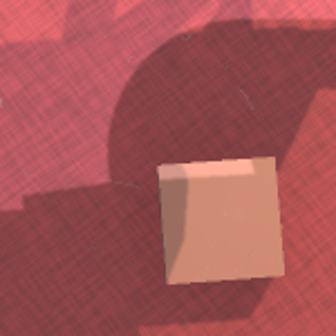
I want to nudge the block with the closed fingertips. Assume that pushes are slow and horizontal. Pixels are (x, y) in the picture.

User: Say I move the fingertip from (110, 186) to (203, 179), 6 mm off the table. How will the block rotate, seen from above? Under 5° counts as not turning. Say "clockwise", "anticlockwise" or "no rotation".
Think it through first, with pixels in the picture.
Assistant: In the picture, it goes mostly right.
The center of mass is at (218, 223).
The push's line passes above the center of mass.
Pushing right, above the center of mass, turns it clockwise.
Answer: clockwise
